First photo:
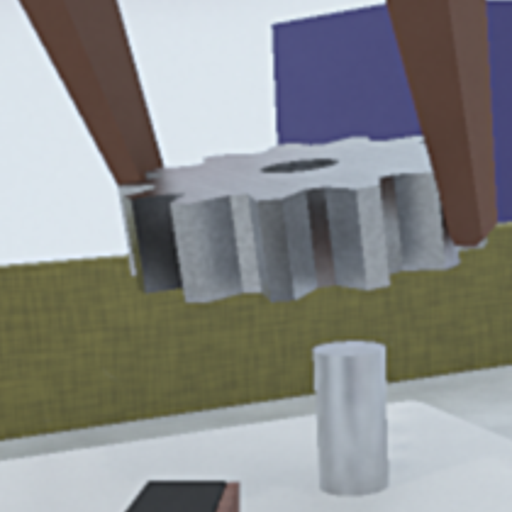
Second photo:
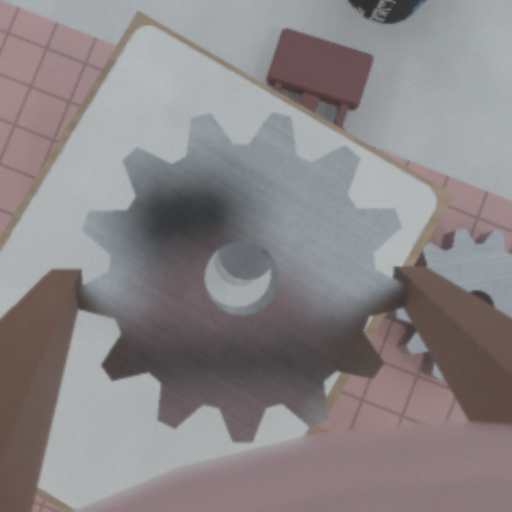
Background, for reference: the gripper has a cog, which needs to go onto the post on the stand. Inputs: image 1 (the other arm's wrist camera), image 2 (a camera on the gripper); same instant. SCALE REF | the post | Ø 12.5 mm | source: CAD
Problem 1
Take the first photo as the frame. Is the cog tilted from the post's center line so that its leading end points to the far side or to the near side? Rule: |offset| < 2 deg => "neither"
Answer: Far side

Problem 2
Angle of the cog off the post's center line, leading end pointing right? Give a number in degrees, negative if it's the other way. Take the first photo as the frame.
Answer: 4

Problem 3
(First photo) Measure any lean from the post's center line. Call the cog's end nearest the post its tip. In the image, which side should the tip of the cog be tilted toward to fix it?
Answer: Left

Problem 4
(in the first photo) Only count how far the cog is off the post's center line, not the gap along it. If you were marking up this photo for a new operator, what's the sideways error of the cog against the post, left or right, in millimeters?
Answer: Left, 6.1 mm

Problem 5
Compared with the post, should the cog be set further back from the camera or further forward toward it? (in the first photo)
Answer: Further back

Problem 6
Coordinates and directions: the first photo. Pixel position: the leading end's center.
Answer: (310, 254)

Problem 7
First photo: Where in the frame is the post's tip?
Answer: (349, 348)

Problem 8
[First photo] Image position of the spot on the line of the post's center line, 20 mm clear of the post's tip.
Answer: (345, 234)

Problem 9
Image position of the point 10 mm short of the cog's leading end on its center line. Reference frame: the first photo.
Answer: (303, 196)

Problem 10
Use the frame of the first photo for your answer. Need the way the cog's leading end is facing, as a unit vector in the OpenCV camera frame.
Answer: [0.10, 0.95, 0.29]

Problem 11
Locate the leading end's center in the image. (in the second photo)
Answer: (237, 273)

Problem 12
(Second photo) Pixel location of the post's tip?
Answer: (247, 251)

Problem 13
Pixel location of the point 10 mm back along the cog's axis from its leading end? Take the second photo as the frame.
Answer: (240, 276)

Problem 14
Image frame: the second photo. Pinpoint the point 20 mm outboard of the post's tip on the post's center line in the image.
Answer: (254, 242)

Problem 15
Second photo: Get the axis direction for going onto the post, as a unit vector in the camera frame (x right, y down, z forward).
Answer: [0.00, 0.06, 1.00]

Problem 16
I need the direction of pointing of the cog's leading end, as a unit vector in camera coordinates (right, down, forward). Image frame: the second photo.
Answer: [0.00, -0.06, 1.00]

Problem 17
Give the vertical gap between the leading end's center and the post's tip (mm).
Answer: 17.1

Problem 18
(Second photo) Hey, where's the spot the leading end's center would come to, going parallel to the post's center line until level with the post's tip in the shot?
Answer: (232, 278)

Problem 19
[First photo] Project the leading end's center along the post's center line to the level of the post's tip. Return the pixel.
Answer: (314, 353)

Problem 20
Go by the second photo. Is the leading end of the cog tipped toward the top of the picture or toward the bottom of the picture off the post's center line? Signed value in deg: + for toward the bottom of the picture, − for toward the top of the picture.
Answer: -7

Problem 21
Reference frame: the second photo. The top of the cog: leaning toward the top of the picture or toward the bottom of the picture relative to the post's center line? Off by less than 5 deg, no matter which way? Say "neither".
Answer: Down

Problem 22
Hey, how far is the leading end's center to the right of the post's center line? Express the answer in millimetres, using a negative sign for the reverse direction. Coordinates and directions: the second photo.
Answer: -3.2
